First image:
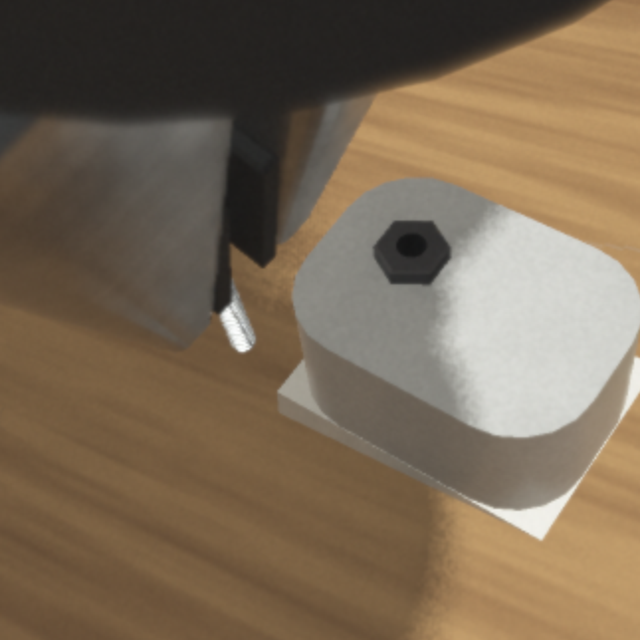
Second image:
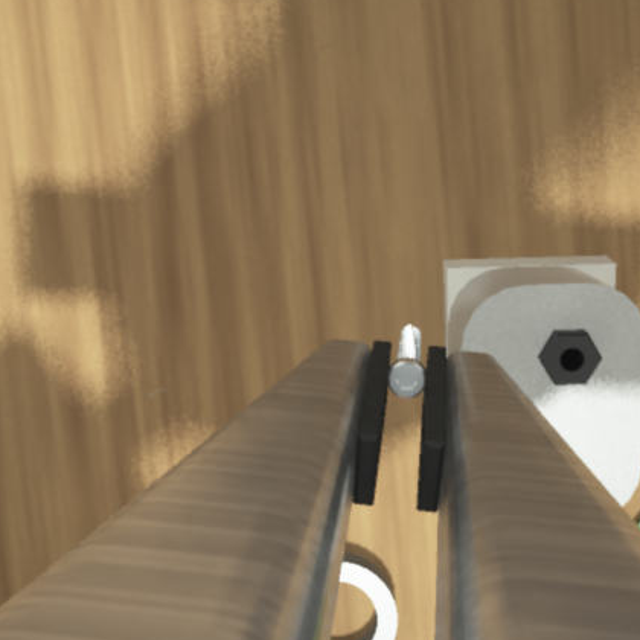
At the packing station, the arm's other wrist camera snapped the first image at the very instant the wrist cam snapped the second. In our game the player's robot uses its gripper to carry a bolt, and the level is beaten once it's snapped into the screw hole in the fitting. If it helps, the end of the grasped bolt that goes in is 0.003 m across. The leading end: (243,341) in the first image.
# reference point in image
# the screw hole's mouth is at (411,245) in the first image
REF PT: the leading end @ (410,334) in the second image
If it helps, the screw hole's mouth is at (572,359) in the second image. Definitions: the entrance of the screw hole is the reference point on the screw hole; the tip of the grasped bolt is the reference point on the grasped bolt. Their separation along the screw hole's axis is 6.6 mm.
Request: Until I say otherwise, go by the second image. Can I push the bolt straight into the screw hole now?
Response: Not yet. Tilt the bolt's tail end 5° to the right, pivoting on its leading end. Shift the bolt 25.9 mm to the right and 5.6 mm toward the bottom of the picture. Then slide it straight in.
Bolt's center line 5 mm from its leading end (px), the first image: (234,319)
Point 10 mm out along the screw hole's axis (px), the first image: (408,194)
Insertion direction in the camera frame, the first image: [0.14, 0.53, 0.83]
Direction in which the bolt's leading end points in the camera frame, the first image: [0.20, 0.47, 0.86]
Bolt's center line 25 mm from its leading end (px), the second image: (406,378)
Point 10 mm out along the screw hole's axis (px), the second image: (589,376)
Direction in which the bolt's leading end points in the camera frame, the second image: [0.08, -0.22, 0.97]
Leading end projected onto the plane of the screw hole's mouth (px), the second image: (407,325)
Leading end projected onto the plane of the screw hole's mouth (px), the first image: (251,371)
